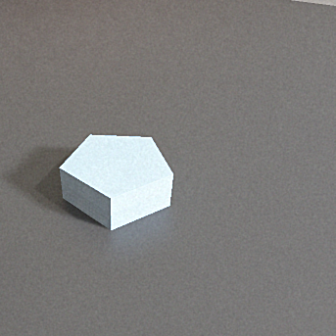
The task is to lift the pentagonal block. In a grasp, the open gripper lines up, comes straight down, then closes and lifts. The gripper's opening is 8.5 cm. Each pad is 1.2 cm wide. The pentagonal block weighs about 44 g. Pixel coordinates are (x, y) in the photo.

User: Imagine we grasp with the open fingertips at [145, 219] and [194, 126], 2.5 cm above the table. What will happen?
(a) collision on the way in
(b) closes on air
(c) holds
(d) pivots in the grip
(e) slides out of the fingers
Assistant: b
